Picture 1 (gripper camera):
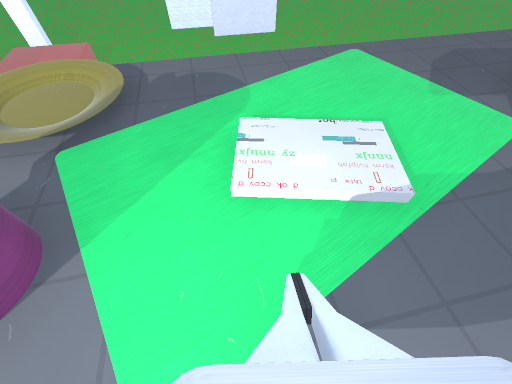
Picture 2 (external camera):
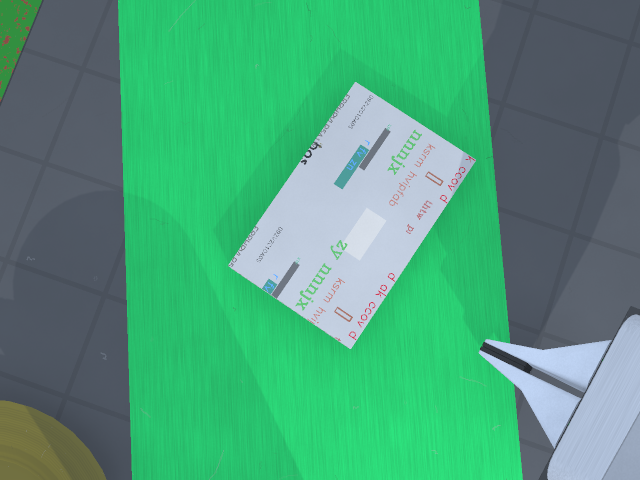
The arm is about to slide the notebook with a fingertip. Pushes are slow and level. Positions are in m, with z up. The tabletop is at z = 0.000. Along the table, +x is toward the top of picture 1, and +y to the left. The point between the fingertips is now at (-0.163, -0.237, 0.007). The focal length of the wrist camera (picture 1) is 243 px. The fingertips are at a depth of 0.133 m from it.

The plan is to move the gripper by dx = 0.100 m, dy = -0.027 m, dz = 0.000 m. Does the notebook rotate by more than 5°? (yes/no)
no

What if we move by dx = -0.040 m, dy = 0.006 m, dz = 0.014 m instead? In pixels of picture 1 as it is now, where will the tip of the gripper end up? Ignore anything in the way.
(293, 369)

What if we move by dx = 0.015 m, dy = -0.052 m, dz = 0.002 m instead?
(380, 252)

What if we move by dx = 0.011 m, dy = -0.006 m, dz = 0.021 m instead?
(309, 243)

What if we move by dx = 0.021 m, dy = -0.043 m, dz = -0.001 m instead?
(361, 246)

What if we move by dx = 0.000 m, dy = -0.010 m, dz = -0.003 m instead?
(311, 281)

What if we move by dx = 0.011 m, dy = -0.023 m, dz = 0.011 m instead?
(338, 252)
